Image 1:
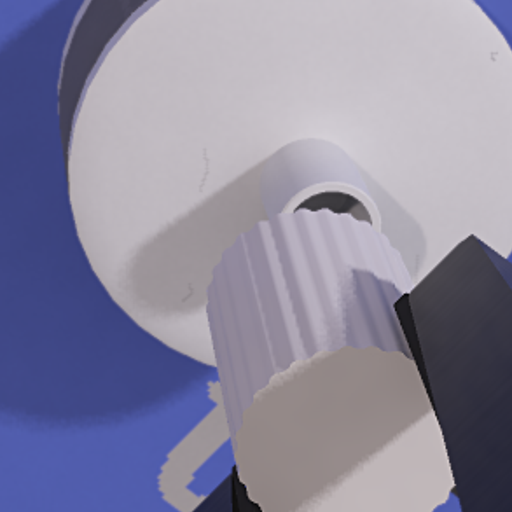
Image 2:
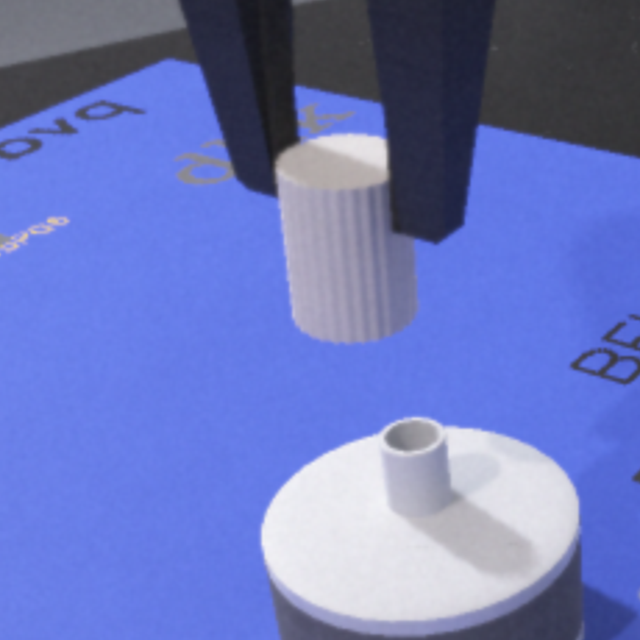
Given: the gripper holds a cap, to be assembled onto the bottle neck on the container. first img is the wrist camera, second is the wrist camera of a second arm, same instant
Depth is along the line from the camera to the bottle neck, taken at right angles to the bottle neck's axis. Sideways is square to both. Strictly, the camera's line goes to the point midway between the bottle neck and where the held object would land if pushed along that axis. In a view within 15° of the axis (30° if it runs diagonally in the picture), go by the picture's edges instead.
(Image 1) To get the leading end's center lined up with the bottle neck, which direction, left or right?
right

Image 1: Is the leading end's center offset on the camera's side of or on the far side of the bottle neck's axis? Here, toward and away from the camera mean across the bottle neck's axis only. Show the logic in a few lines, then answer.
Image 1: leading end at [307, 299], bottle neck at [329, 230]
Image 2: leading end at [355, 311], bottle neck at [412, 435]
Let g be the gap along the axis, d the offset away from image 1's camera, and s the offset to the right in image 1
s ≈ -4.5 mm
In image 1 it looks 4.9 mm out along the axis: 0.45 g + 0.89 d + 0.02 s = 4.9
In image 2 it looks 19.0 mm out along the axis: 0.83 g + 0.21 d + 0.51 s = 19.0
Solving: g = 27.8 mm, d = -8.4 mm
=> camera's side

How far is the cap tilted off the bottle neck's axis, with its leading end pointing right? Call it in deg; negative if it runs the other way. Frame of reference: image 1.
2
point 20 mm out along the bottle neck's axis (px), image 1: [369, 318]
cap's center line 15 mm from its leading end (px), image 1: [334, 388]
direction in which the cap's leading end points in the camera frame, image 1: [0.04, -0.38, 0.92]
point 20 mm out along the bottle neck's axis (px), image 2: [399, 327]
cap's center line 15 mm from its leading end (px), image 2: [348, 218]
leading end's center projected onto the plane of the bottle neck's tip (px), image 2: [376, 466]
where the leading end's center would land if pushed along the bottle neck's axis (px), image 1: [260, 178]
